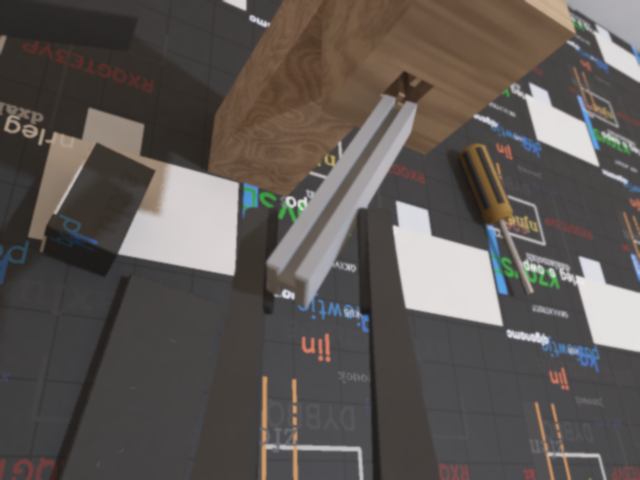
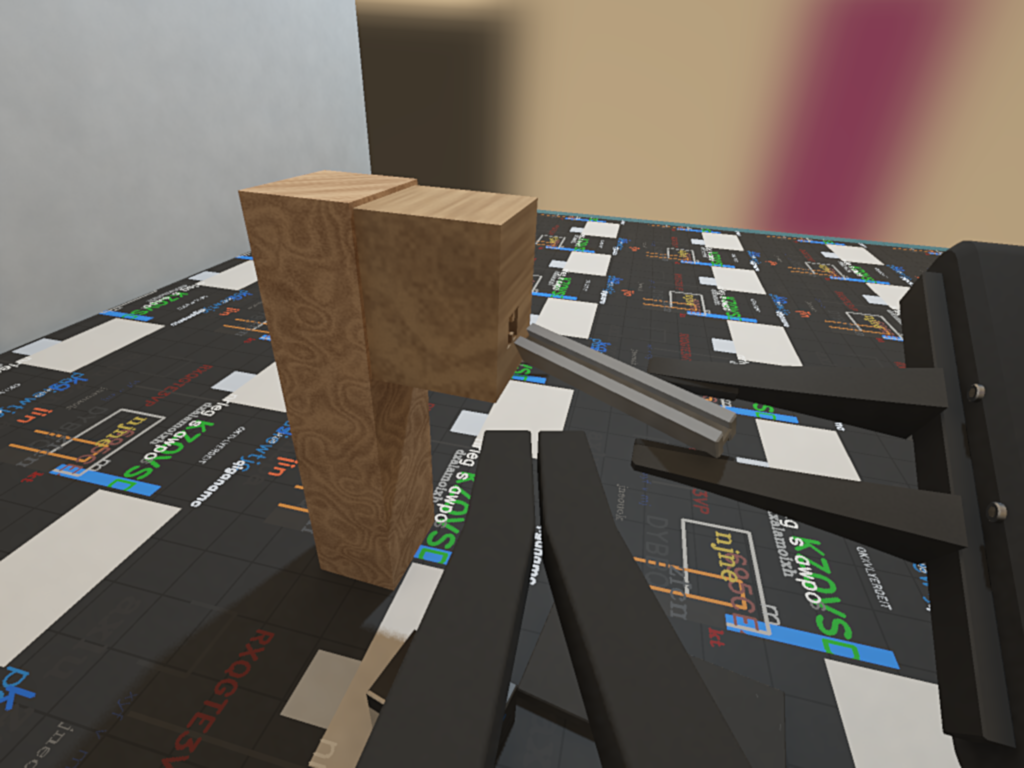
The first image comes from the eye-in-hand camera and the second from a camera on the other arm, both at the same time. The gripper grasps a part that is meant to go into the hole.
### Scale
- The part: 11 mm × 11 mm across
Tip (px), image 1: (398, 112)
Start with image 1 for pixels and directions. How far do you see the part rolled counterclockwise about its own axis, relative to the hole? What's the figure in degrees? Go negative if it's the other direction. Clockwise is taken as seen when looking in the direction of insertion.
30.2
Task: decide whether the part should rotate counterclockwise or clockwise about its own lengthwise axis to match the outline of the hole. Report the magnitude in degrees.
30.2° clockwise
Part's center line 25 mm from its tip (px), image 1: (371, 155)
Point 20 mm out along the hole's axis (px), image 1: (411, 138)
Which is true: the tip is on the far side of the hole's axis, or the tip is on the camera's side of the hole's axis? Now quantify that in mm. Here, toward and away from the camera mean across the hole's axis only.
3.7 mm to the far side
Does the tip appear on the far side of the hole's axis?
Yes
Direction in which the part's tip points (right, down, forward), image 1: [0.43, -0.66, 0.61]
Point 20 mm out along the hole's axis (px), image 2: (564, 335)
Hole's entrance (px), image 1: (406, 90)
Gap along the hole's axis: 5.6 mm
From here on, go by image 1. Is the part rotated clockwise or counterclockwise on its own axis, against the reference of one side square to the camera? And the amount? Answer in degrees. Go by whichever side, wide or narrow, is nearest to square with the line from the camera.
18.3° counterclockwise
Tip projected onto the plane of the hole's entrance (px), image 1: (397, 100)
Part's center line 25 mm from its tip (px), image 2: (577, 365)
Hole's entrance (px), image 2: (513, 327)
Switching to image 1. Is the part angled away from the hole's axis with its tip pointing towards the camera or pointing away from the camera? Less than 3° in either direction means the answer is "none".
Away
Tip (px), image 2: (526, 341)
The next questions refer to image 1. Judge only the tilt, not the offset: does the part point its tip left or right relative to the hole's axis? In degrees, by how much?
21.1° right
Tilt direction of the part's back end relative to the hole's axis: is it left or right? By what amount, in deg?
21.1° left
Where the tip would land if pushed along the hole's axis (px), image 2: (512, 339)
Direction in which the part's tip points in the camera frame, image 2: [-0.71, -0.39, 0.59]
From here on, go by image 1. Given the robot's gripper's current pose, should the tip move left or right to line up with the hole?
Right
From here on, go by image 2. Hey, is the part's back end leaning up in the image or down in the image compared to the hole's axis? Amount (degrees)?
12.6° down
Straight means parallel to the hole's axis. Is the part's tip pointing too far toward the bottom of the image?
No
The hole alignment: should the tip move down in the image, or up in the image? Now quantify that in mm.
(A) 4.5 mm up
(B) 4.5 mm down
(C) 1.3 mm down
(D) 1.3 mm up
A
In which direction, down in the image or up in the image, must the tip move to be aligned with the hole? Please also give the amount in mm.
4.5 mm up
